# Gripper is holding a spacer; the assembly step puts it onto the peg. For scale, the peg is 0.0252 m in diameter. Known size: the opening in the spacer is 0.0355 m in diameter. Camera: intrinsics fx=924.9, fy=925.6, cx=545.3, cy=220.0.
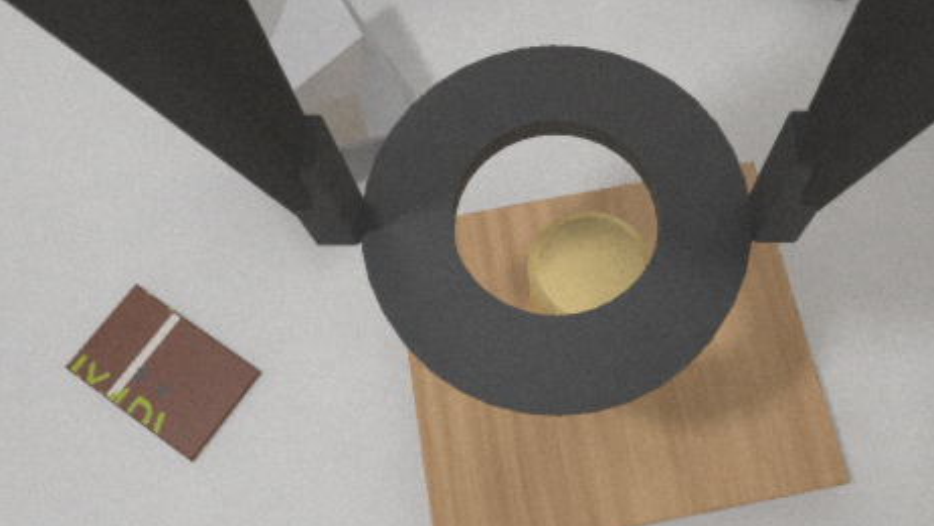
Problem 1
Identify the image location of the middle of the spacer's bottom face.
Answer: [555, 225]
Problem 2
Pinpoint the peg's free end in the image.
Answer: [590, 266]
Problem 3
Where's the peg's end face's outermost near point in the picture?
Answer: [588, 317]
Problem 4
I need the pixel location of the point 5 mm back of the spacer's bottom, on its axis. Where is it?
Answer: [555, 215]
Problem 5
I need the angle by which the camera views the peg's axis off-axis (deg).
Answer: 19°
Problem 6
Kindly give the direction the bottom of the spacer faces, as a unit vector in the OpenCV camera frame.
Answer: [0.01, 0.36, 0.93]
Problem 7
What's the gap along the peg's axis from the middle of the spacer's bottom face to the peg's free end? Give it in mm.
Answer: 23.8 mm
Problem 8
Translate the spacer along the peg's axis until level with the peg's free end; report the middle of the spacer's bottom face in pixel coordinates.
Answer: [556, 268]
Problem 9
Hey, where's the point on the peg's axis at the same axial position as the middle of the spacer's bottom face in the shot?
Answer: [594, 223]
